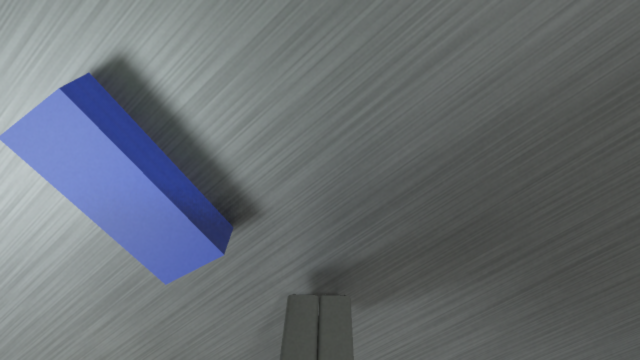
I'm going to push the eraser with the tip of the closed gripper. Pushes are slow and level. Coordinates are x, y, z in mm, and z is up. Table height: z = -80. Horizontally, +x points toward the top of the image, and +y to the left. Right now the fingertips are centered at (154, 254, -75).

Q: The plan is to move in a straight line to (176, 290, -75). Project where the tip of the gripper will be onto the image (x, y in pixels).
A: (184, 250)

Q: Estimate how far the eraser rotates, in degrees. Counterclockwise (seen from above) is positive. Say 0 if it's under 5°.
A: -13
